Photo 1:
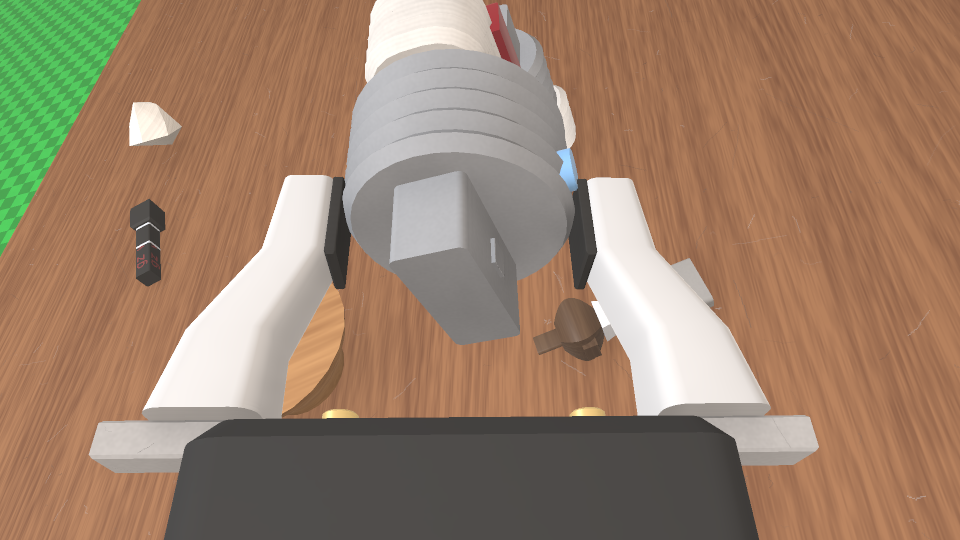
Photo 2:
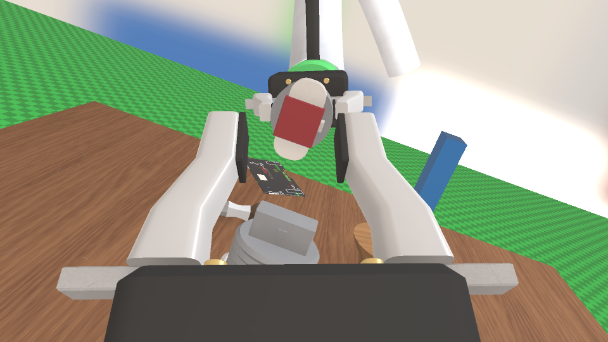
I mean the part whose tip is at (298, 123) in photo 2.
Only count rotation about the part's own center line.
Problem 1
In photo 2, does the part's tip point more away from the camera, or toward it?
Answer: toward
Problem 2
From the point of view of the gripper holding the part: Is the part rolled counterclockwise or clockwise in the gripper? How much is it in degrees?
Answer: counterclockwise, 21 deg
